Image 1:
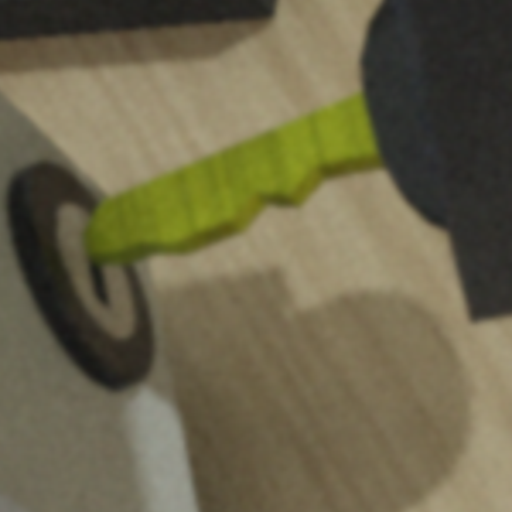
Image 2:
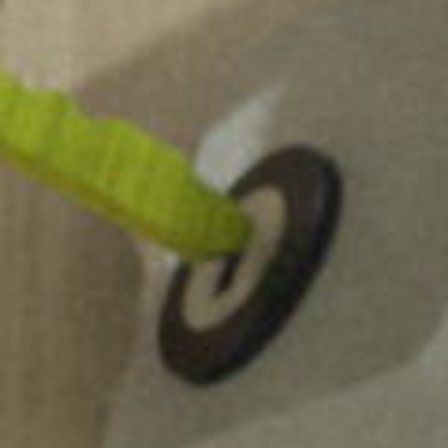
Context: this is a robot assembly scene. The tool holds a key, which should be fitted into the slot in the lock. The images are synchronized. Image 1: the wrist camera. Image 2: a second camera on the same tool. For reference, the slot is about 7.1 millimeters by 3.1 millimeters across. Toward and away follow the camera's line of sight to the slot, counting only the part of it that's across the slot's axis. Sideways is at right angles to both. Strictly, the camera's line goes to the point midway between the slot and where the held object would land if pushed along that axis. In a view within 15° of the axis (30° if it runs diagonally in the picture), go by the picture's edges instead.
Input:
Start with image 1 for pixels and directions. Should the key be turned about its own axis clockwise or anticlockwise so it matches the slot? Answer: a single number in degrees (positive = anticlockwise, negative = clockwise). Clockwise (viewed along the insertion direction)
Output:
-3
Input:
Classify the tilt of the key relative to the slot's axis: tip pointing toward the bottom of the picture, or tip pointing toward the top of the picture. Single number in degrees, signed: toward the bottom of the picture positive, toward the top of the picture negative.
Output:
-2
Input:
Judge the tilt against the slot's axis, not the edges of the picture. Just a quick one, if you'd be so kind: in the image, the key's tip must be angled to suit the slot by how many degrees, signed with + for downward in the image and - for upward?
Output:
+2°
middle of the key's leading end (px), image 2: (243, 240)
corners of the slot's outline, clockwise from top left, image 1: (81, 231), (99, 247), (111, 312), (93, 297)
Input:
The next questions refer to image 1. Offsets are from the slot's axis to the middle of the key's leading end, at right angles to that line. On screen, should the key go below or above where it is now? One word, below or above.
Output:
below
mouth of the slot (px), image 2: (233, 259)
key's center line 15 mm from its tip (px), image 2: (90, 156)
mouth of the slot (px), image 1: (96, 271)
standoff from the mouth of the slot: 1.2 mm
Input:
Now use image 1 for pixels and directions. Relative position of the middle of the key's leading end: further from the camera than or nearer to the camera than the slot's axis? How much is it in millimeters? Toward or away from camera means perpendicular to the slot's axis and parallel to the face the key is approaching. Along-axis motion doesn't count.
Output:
2.5 mm nearer
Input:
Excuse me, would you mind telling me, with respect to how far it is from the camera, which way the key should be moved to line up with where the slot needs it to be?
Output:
Farther from the camera
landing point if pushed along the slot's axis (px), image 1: (78, 255)
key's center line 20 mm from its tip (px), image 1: (291, 167)
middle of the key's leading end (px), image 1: (89, 250)
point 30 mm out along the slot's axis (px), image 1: (392, 139)
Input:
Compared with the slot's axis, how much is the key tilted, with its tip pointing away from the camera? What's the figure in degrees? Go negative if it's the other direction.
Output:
-2
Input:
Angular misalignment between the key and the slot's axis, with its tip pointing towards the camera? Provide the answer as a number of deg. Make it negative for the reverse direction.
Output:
+2
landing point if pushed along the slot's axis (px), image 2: (255, 247)
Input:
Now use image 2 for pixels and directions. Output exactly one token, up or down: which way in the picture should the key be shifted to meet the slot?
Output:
down
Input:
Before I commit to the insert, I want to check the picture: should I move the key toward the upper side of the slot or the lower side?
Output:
Move it toward the lower side in the picture.
